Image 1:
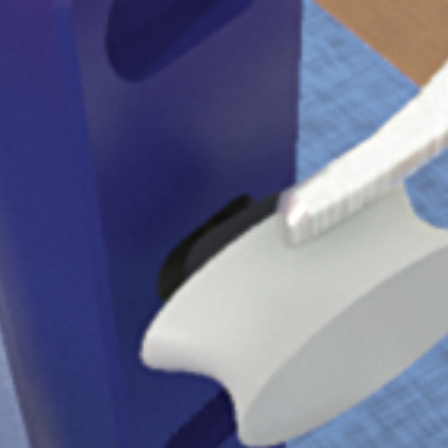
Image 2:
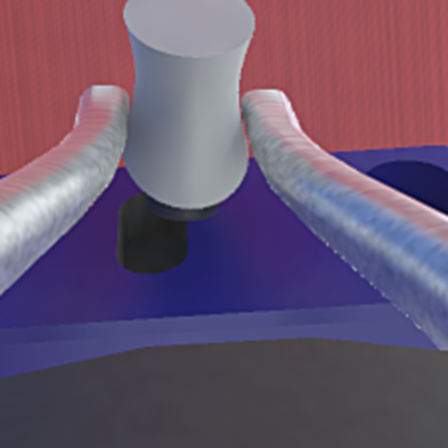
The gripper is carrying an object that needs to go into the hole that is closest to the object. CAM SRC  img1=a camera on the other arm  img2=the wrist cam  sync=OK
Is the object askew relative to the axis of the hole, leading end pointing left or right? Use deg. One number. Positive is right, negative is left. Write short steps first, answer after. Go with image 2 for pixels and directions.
Leading end at [182, 191]
20 mm back along its center line: [186, 72]
If it were straight, that would be at [173, 80]
The difference has a component of 13.8 px right
At about 6.43 px/mm, that's 13.8 / 6.43 = 2.1 mm
Its back end leans asin(2.1 / 20) = 6° that way, so its leading end points left
Final answer: -6
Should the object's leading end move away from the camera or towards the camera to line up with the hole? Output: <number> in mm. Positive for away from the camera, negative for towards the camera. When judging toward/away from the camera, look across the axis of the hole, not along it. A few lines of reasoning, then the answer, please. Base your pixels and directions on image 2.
Image 2: leading end at [182, 191], hole at [152, 229]
Image 1: leading end at [241, 242], hole at [207, 248]
Let g be the gap along the axis, d the offset away from image 2's camera, and s the offset to the right in image 2
s ≈ 5.4 mm
In image 2 it looks 5.6 mm out along the axis: 0.83 g + 0.56 d - 0.01 s = 5.6
In image 1 it looks 3.9 mm out along the axis: 0.87 g - 0.29 d - 0.41 s = 3.9
Solving: g = 7.0 mm, d = -0.2 mm
Final answer: 0.2
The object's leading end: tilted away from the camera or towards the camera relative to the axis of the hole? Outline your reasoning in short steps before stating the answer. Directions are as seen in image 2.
If it were straight, the object would be seen about 58° from end-on
It's seen about 67° from end-on
Its back end leans 67 - 58 = 9° away from the camera, so its leading end points towards the camera
Final answer: towards
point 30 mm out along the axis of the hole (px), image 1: [359, 339]
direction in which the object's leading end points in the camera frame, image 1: [-0.63, -0.56, 0.54]
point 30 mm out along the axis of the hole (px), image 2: [137, 64]
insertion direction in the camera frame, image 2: [0.07, 0.92, 0.38]
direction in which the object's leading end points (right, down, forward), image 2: [-0.03, 0.97, 0.24]
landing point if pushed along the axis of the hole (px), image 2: [185, 228]
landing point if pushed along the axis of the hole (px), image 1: [206, 222]
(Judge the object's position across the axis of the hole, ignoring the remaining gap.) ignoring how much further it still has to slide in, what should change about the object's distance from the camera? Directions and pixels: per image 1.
make it farther
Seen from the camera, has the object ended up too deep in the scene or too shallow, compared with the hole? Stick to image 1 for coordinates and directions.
Too shallow
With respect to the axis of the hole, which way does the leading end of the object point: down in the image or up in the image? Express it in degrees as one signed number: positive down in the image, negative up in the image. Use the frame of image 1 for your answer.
-3
